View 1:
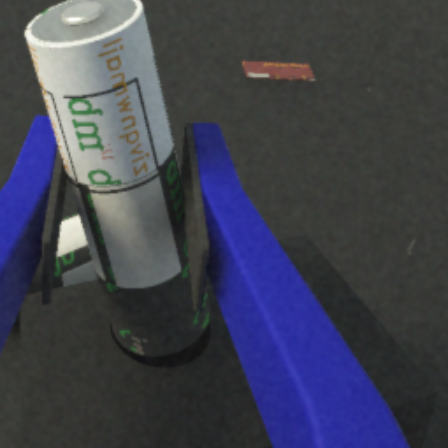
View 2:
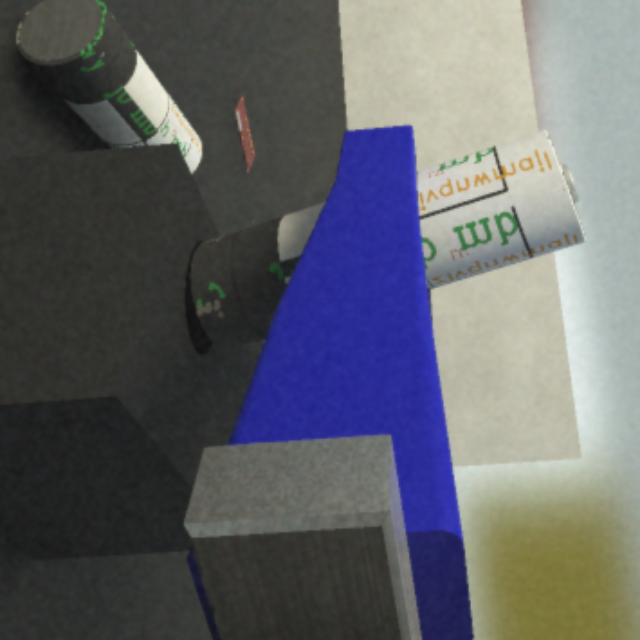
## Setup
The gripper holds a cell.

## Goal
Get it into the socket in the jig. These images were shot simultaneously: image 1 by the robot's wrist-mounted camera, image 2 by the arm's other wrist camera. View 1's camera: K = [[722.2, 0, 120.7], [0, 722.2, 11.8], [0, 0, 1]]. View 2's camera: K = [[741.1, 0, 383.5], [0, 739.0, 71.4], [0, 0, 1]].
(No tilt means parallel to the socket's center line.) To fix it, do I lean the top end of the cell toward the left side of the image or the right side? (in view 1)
Right side
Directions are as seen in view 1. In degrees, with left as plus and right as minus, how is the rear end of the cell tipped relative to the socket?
+15°
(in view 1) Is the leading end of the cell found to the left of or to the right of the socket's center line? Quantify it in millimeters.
0 mm
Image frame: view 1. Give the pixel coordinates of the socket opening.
(160, 325)
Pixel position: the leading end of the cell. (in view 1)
(161, 315)
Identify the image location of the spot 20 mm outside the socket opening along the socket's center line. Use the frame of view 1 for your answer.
(166, 250)
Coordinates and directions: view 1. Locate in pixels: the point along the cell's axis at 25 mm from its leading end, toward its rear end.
(136, 221)
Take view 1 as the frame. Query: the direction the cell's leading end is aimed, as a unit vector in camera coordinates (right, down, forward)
[0.21, 0.90, 0.38]
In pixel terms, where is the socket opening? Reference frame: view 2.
(203, 296)
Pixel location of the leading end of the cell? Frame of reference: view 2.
(216, 295)
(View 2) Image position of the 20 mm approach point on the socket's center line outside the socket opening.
(305, 288)
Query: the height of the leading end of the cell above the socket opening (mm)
3 mm
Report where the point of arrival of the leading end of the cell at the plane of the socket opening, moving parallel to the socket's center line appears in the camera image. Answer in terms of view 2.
(203, 296)
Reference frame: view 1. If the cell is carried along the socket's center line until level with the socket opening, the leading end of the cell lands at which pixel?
(160, 325)
